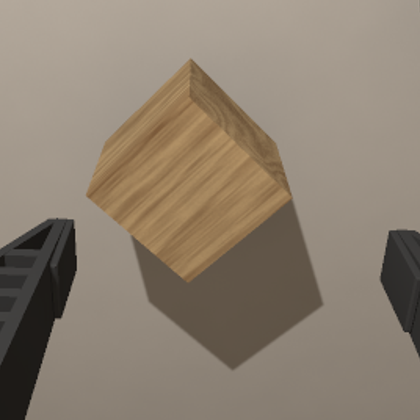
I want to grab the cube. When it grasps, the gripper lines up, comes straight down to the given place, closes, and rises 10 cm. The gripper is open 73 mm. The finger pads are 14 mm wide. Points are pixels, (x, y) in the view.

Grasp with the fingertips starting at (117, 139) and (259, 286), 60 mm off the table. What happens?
The fingers miss it, and close on air.
